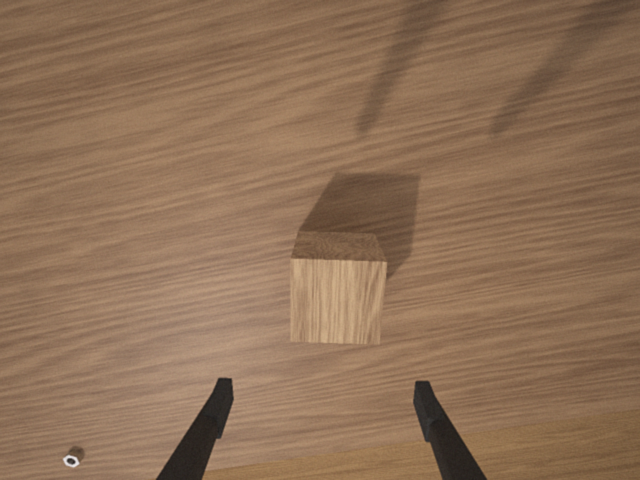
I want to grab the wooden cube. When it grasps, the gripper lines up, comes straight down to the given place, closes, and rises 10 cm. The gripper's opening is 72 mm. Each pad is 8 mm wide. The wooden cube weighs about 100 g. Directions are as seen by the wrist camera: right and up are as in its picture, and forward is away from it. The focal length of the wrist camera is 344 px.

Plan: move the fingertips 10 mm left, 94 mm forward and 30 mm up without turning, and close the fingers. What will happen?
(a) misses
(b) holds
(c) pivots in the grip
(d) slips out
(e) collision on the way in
e

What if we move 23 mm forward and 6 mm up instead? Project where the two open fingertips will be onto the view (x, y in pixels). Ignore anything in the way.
(246, 354) and (401, 356)

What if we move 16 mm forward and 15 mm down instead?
(242, 407) and (403, 409)
